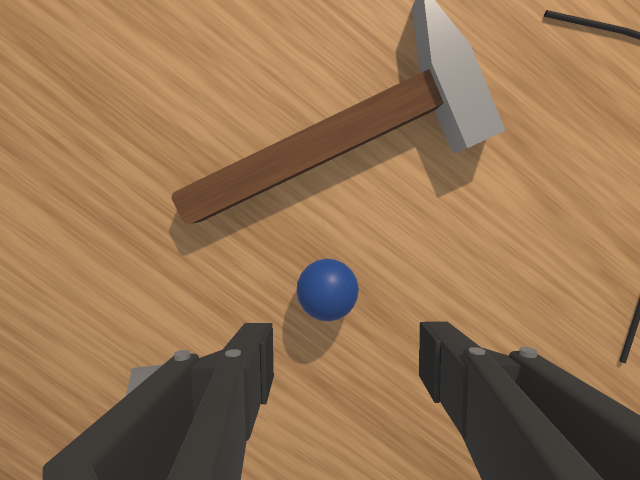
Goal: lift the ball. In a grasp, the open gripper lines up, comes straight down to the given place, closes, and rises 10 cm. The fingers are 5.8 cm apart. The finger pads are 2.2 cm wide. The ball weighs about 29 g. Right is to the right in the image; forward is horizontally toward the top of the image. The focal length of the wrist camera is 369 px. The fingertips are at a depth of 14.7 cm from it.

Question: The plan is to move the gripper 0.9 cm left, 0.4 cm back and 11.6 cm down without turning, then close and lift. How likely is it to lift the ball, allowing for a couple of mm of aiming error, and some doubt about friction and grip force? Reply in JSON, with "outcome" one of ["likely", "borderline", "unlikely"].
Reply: {"outcome": "borderline"}

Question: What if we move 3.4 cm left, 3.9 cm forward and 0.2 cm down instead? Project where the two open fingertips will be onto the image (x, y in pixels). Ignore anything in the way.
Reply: (185, 252) and (333, 251)

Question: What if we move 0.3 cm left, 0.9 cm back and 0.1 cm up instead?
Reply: (266, 373) and (412, 372)

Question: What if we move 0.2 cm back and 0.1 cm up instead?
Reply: (273, 356) and (419, 355)

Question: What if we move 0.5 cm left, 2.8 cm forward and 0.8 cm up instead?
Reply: (256, 285) and (412, 283)
